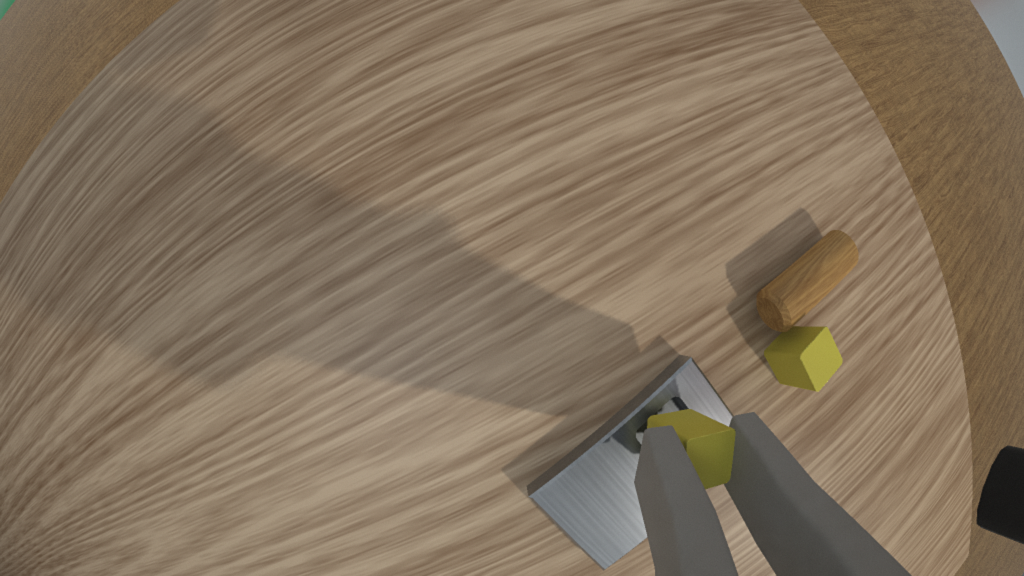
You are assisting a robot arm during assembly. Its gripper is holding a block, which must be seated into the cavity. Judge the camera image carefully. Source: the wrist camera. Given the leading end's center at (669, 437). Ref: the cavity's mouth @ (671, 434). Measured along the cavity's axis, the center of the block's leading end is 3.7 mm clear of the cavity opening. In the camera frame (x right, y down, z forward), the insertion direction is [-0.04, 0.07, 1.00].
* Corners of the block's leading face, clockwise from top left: (647, 416), (693, 407), (689, 456), (644, 466)
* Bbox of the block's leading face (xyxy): [644, 407, 693, 466]
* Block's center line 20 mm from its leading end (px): (706, 460)
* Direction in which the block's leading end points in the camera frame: [-0.17, -0.01, 0.99]
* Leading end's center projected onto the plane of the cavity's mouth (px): (665, 434)
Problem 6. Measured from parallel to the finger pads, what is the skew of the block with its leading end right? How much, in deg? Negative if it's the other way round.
-9
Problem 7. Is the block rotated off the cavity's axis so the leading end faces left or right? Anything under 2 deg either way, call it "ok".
Left
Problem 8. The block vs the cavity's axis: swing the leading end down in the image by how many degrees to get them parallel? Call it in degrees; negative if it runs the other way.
4
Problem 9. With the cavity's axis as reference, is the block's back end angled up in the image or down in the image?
Down
